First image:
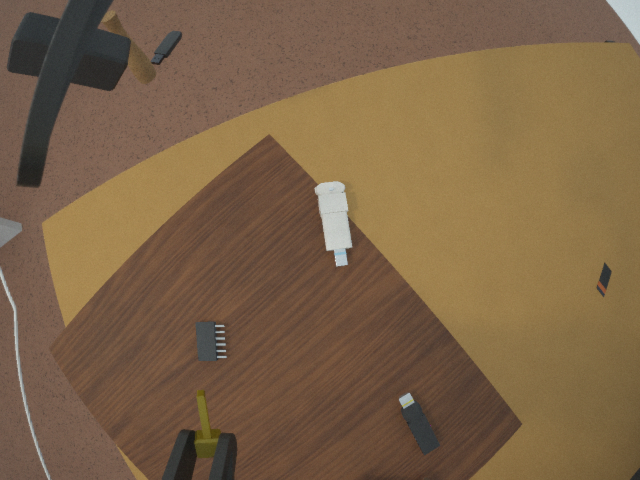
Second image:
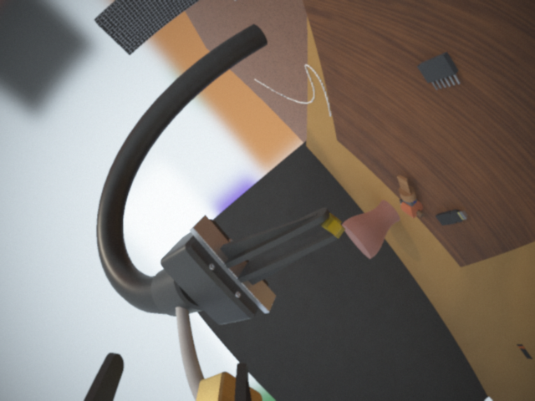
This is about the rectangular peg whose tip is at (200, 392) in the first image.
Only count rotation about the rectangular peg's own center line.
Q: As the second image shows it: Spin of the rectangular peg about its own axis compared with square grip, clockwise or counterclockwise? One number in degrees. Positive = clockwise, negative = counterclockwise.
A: -18.0
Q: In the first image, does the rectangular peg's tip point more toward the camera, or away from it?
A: Toward
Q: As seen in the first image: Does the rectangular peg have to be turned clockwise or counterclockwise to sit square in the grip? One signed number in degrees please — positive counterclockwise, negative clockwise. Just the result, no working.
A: -18.0
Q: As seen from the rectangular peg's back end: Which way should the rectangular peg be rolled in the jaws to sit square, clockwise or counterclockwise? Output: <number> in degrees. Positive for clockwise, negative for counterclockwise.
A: -18.0
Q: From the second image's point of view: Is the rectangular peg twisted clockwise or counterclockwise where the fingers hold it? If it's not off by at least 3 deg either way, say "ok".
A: Counterclockwise
